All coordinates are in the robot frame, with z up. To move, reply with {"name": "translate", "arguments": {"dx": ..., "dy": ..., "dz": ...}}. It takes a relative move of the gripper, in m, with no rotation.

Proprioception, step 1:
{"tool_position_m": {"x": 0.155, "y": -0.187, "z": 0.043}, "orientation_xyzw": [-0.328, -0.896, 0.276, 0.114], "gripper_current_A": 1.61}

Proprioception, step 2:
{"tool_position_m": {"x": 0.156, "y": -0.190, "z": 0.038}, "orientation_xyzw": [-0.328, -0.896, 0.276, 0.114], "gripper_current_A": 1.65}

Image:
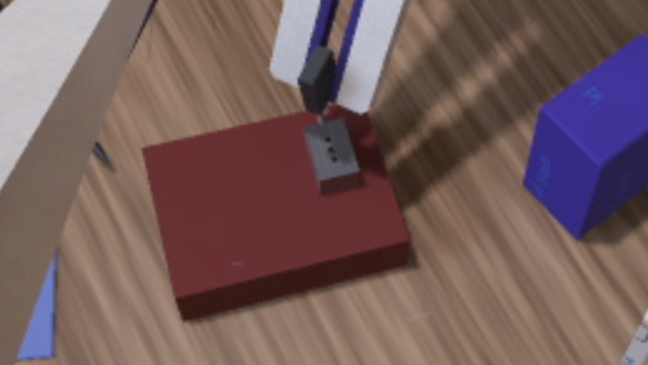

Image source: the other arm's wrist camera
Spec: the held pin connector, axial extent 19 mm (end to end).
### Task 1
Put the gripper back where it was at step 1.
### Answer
{"name": "translate", "arguments": {"dx": -0.001, "dy": 0.003, "dz": 0.005}}

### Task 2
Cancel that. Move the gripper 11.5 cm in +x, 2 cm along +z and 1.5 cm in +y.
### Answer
{"name": "translate", "arguments": {"dx": 0.115, "dy": 0.015, "dz": 0.020}}

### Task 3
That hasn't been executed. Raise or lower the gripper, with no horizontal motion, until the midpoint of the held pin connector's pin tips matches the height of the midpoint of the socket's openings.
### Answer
{"name": "translate", "arguments": {"dx": 0.000, "dy": 0.000, "dz": -0.011}}
